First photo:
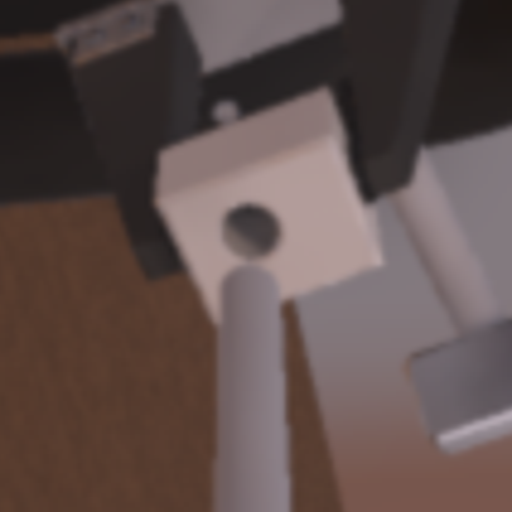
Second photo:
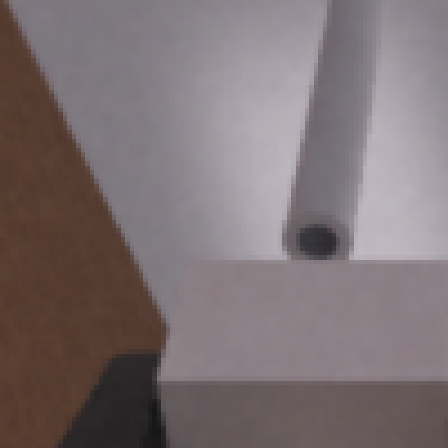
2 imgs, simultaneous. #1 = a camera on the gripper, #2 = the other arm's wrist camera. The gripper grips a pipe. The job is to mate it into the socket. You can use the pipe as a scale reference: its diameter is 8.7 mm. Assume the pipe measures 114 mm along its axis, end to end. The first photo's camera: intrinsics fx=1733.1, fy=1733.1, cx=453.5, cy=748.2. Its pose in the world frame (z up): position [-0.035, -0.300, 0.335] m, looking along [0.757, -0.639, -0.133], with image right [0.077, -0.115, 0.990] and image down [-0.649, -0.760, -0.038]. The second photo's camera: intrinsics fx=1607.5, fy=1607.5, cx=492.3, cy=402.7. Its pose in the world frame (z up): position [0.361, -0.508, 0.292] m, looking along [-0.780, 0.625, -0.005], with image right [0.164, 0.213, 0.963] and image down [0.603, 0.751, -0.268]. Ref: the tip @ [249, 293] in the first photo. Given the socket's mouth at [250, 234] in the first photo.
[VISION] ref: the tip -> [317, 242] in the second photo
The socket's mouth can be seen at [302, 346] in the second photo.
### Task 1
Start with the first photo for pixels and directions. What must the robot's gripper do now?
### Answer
It's lined up and straight, so guide it straight in.
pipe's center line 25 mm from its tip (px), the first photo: [250, 373]
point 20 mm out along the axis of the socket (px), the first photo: [250, 290]
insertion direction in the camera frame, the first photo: [-0.09, -0.63, 0.77]
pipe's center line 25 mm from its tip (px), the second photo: [335, 138]
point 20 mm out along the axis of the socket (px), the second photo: [317, 245]
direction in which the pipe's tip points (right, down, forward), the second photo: [-0.01, 0.64, -0.77]
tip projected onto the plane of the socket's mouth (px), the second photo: [302, 346]
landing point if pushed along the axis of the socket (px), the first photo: [249, 234]
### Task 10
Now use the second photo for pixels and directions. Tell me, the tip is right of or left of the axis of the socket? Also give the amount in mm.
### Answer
left, 0.1 mm
